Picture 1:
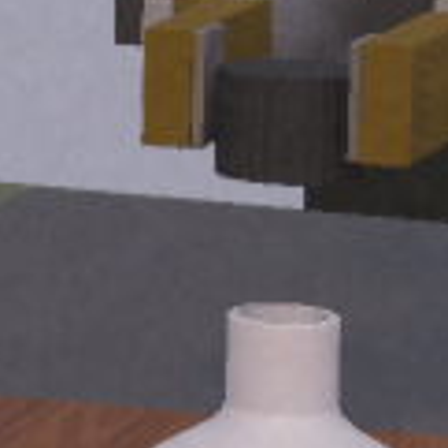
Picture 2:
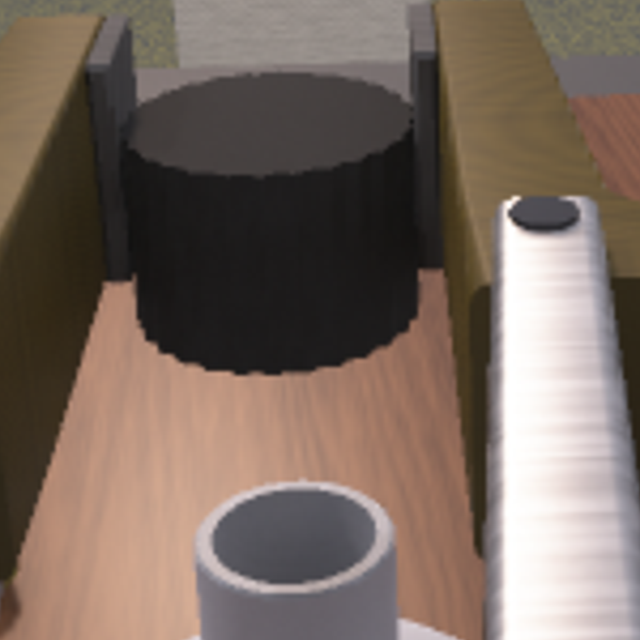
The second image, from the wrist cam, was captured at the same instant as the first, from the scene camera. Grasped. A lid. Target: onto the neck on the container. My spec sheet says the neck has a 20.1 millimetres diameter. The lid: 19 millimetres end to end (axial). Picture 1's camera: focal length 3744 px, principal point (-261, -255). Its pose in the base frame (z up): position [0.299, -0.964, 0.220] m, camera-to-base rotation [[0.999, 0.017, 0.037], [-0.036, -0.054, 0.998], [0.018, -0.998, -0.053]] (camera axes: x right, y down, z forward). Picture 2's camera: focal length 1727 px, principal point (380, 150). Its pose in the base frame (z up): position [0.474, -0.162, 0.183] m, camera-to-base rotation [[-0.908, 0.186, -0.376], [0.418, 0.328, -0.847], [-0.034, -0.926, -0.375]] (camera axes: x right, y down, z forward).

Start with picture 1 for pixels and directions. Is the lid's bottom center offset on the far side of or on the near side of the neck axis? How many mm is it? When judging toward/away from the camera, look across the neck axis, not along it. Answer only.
0.0 mm
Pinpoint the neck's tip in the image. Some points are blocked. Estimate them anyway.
(284, 314)
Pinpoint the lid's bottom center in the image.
(288, 173)
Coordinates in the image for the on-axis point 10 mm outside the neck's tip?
(285, 258)
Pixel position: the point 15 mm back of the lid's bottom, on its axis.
(289, 90)
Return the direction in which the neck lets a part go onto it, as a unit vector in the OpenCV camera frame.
[-0.02, 1.00, 0.05]
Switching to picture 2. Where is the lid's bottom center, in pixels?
(279, 306)
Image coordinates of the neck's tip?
(294, 534)
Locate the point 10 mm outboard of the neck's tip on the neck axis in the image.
(288, 447)
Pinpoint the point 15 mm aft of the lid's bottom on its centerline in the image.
(270, 159)
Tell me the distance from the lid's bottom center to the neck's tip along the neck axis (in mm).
25.4 mm
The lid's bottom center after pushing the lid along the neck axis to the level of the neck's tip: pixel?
(293, 534)
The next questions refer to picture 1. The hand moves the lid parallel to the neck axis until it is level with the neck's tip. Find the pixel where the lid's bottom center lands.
(284, 314)
